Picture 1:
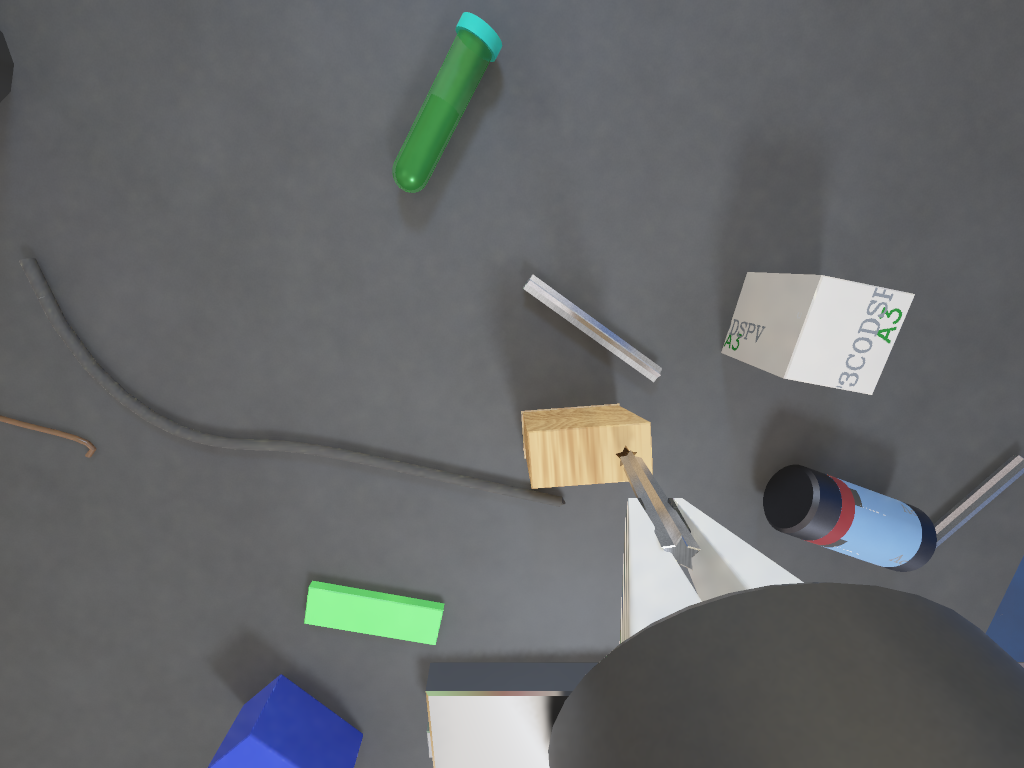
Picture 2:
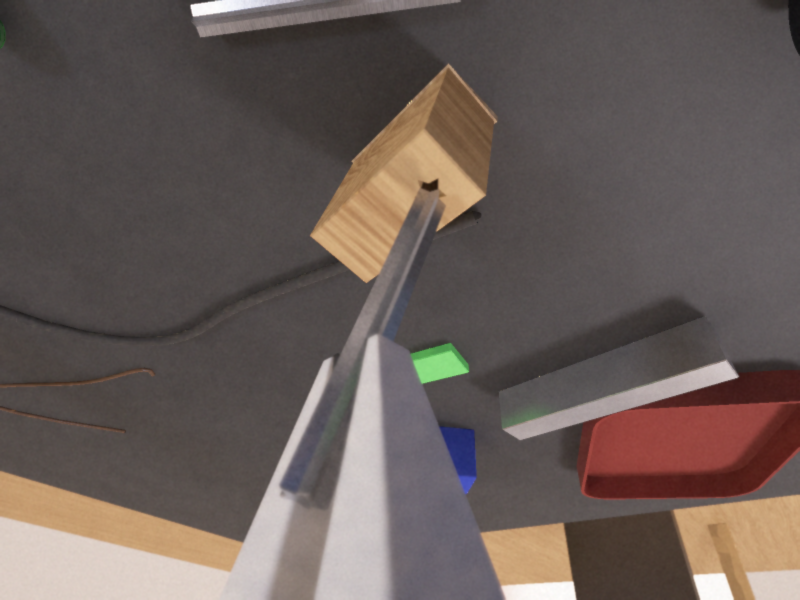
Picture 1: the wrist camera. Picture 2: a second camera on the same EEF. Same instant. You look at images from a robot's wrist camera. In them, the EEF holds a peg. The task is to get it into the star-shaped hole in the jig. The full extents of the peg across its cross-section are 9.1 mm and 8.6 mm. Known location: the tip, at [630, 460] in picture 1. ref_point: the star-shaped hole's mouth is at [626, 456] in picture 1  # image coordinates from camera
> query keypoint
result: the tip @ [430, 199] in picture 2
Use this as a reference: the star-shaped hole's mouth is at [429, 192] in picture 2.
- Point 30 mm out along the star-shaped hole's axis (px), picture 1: [648, 476]
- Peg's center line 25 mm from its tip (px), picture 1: [639, 477]
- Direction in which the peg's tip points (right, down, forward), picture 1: [0.14, -0.09, 0.99]
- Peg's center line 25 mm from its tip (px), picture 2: [406, 256]
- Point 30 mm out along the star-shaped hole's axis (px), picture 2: [412, 251]
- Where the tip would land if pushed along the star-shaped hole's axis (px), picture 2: [432, 192]
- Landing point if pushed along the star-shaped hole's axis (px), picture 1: [627, 458]
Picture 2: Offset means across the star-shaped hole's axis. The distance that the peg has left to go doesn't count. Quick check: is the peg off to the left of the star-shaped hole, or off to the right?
It's off to the right.
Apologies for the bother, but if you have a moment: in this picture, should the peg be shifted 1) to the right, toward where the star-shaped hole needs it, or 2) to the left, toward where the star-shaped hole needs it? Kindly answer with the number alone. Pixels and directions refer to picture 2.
2
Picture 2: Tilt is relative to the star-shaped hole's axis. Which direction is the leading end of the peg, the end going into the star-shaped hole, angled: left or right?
right
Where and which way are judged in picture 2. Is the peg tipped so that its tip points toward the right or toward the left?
Its tip points toward the right.
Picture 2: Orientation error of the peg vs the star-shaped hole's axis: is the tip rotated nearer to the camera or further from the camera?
Nearer
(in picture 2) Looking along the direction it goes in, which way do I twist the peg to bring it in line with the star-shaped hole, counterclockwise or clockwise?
Twist it 4° counterclockwise.
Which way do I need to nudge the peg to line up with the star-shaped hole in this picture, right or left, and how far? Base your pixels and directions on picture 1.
Left, 0.6 mm
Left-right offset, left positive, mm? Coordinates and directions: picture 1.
-0.6 mm
